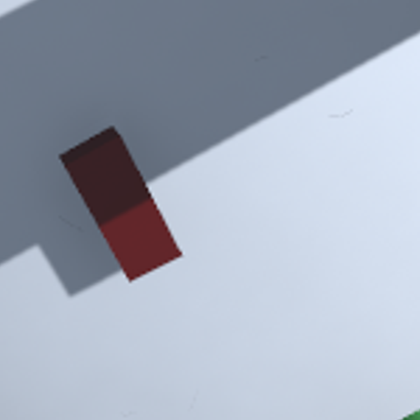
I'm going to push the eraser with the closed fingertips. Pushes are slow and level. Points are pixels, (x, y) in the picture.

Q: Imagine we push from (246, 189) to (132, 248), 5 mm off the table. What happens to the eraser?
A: It slides, and turns clockwise by about 35° (seen from above).

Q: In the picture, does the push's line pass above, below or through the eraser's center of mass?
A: Below it

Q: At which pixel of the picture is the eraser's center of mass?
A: (121, 206)
